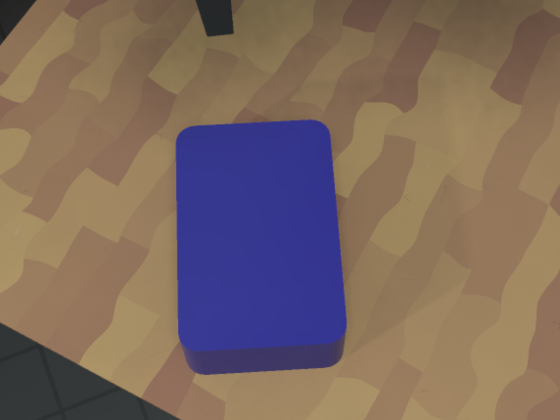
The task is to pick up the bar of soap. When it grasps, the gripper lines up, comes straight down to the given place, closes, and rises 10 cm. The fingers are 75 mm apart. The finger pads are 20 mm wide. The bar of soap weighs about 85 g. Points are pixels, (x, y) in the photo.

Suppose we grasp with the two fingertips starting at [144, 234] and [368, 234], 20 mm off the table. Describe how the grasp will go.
It's held firmly, and lifts cleanly.
